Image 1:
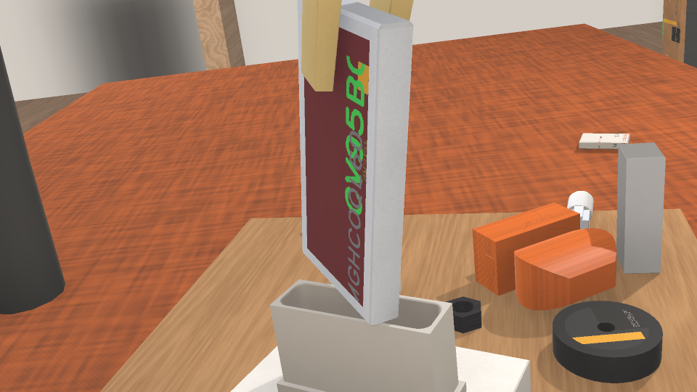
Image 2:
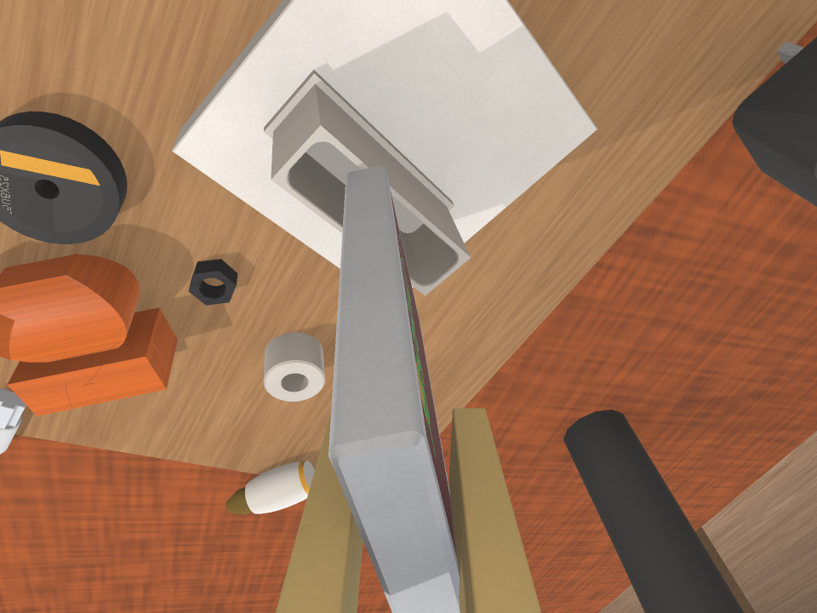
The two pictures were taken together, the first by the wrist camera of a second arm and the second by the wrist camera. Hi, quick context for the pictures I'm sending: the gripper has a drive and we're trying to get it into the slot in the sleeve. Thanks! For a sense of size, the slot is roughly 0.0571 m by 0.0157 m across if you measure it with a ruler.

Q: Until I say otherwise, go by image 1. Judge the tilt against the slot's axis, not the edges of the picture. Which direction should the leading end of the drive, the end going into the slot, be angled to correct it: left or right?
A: right

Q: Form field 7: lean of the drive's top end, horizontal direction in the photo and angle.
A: Right, 7°

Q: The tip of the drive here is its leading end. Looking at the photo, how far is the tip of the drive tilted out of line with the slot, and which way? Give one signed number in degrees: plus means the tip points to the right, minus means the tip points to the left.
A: -7°

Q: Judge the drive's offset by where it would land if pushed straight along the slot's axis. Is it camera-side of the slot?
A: No.

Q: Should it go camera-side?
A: Yes.

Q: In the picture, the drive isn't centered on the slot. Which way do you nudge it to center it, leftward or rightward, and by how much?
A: Rightward, 2.9 mm

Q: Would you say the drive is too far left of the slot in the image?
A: Yes

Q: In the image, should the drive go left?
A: No

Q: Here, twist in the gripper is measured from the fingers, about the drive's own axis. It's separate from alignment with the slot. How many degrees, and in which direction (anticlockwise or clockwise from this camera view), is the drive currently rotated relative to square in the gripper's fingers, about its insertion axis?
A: 11°, anticlockwise

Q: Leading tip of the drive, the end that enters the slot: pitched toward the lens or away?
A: Away

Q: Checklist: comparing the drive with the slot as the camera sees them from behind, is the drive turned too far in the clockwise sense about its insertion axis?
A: Yes
